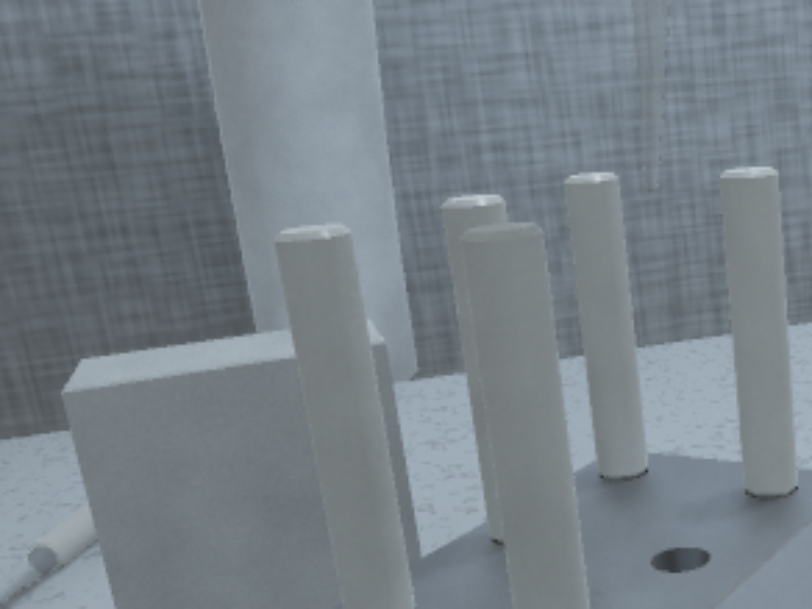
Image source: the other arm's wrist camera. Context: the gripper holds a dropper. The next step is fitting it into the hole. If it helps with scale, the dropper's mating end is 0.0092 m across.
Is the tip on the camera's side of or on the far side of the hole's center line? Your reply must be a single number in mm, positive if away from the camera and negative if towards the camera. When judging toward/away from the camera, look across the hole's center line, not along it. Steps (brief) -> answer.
Tip at x=652, y=191, hole at x=680, y=559
Gap along the axis ≈ 61.3 mm
Pushed straight in, it lands at x=686, y=548
Its miss has a component of 10.3 px away from the camera
Scale that way ≈ 2.34 px/mm
Offset = 10.3 / 2.34 = 4.4 mm
So: 4.4
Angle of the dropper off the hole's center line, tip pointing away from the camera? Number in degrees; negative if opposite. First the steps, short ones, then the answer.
If it were straight, the dropper would be seen about 85° from end-on
It's seen about 80° from end-on
Its top leans 85 - 80 = 5° towards the camera, so its tip points away from the camera
So: 5
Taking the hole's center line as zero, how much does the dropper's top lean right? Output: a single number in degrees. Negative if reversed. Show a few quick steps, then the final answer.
Tip at x=652, y=191
20 mm back along its center line: x=651, y=59
If it were straight, that would be at x=639, y=59
The difference has a component of 11.6 px right
At about 6.56 px/mm, that's 11.6 / 6.56 = 1.8 mm
Its top leans asin(1.8 / 20) = 5° that way, so its tip points left
So: 5
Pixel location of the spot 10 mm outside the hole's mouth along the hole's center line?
x=675, y=504
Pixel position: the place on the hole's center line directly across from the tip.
x=645, y=194
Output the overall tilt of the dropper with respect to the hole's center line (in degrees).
7°
